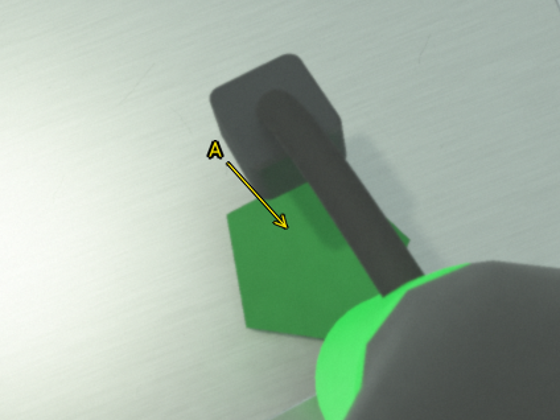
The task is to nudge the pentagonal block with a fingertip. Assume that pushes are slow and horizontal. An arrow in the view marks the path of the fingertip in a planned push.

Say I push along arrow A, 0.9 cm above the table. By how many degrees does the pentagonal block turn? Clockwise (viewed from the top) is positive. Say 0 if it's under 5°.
0
